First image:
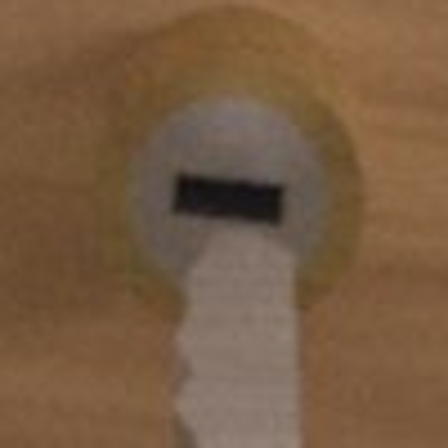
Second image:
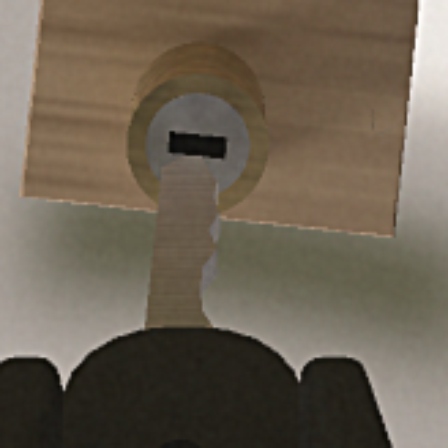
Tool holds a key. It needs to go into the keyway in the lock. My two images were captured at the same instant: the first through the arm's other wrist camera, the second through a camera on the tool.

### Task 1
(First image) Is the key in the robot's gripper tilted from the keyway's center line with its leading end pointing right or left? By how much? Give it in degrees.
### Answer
0°
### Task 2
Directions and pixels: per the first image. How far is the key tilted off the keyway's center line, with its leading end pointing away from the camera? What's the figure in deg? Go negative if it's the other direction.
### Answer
0
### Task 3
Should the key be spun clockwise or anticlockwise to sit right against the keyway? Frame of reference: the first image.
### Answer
clockwise
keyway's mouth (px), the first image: [228, 199]
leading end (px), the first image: [234, 250]
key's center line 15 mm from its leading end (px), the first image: [230, 380]
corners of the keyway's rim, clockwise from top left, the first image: [174, 171], [286, 183], [281, 226], [169, 214]
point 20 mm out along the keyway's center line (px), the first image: [220, 357]
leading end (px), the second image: [192, 166]
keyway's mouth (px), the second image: [197, 145]
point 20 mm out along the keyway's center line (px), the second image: [195, 232]
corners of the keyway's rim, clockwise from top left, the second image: [169, 131], [227, 137], [225, 159], [167, 153]
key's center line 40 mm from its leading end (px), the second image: [183, 406]
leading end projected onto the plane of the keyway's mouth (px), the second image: [193, 141]
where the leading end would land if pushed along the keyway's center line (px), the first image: [236, 205]
